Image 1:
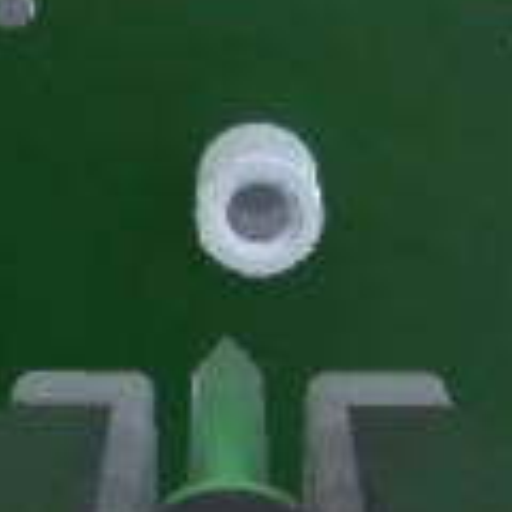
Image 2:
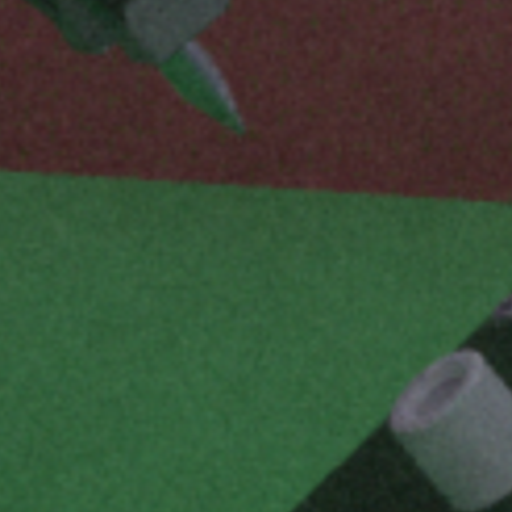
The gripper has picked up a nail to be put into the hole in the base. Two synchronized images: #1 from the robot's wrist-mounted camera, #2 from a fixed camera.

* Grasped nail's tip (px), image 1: (227, 340)
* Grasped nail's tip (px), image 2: (243, 134)
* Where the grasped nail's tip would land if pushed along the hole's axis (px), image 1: (228, 194)
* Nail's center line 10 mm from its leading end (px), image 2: (188, 67)
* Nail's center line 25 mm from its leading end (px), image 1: (228, 506)
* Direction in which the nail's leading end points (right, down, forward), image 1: [-0.02, -0.40, 0.92]
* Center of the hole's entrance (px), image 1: (258, 217)
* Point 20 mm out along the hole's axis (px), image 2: (324, 257)
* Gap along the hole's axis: 35.6 mm
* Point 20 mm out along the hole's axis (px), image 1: (262, 293)
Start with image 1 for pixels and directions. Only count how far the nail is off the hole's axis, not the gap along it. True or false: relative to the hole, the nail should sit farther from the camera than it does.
True
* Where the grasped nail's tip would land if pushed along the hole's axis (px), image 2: (437, 370)
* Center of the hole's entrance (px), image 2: (433, 390)
